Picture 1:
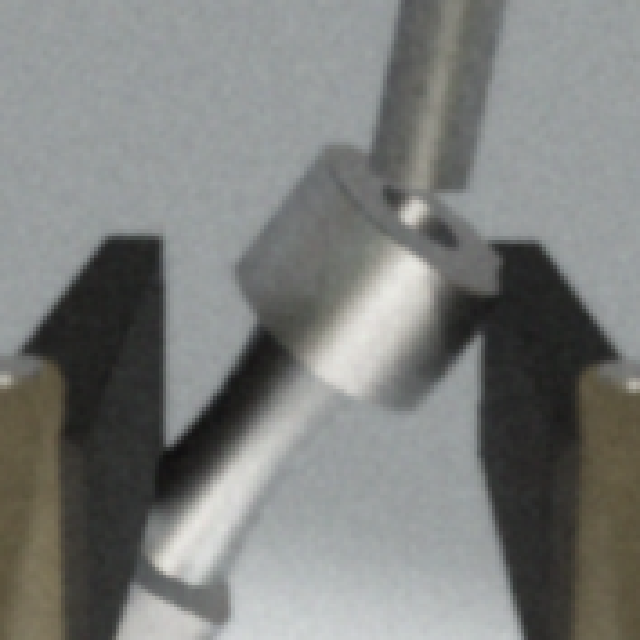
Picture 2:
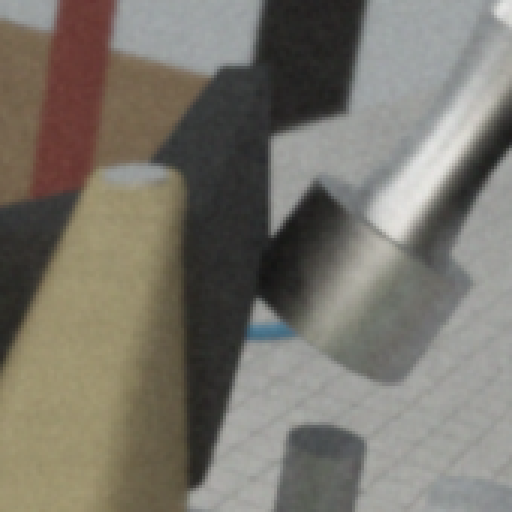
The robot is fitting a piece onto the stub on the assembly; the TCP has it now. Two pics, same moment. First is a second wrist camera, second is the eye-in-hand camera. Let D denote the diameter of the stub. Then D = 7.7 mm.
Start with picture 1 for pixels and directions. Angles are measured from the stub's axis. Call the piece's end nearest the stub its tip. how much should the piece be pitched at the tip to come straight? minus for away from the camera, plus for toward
-3°
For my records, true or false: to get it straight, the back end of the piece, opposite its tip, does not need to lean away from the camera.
True
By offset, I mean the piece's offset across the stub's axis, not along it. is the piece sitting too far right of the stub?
yes
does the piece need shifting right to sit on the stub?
no
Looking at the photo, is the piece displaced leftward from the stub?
No
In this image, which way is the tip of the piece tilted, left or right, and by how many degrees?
Right, 26 degrees
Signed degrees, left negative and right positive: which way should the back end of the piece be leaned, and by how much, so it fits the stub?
+26°
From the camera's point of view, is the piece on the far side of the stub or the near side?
The far side
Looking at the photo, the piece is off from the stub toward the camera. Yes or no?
No
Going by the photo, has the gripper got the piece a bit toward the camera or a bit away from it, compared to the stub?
A bit away from the camera, 14 mm.
